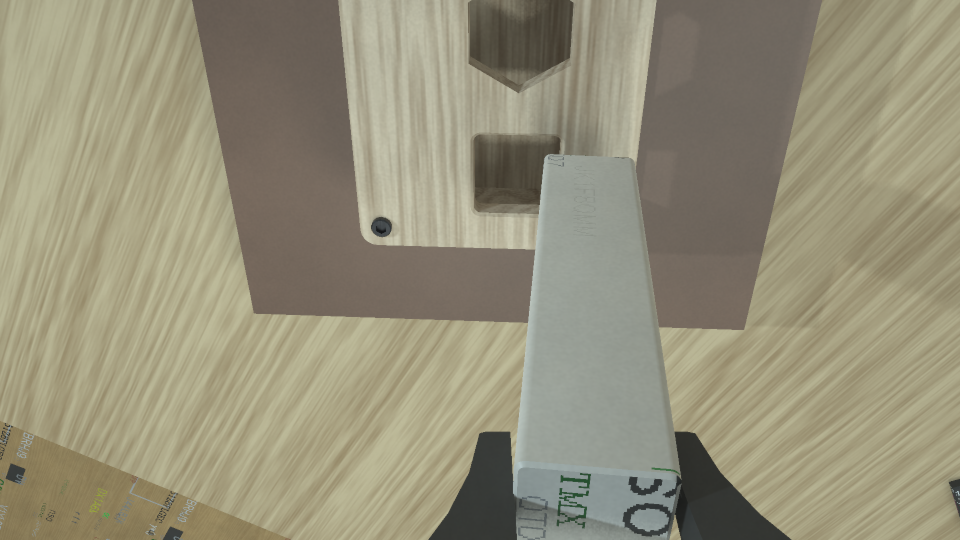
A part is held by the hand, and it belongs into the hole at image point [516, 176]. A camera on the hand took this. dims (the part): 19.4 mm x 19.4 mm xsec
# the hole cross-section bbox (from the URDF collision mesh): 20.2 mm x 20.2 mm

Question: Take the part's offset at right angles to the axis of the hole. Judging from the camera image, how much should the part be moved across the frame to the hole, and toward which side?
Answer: 15.6 mm toward the left
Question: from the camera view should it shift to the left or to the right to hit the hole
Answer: to the left
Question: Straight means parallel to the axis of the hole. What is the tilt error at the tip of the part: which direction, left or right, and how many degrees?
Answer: Right, 3°
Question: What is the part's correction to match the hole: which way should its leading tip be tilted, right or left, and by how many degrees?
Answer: Left, 3 degrees
